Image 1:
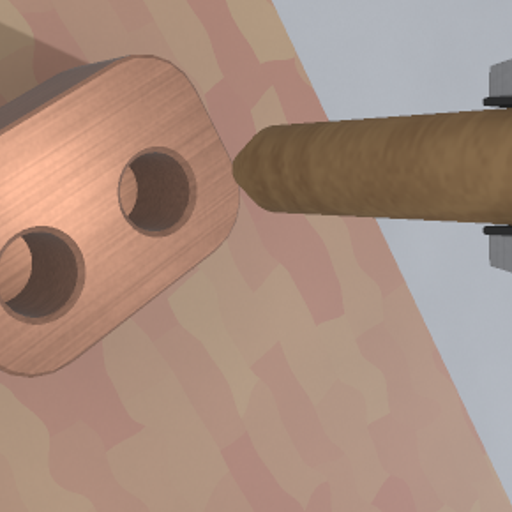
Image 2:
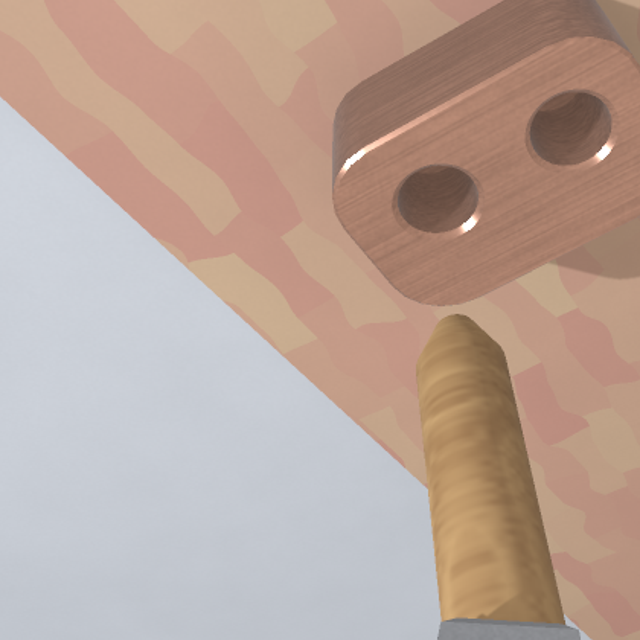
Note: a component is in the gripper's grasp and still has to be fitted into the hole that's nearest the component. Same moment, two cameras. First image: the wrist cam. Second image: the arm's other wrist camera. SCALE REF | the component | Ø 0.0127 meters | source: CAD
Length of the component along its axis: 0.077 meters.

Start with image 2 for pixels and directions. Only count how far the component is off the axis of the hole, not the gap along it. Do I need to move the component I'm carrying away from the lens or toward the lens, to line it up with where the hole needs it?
I need to move it toward the lens.
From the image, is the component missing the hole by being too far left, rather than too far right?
Yes
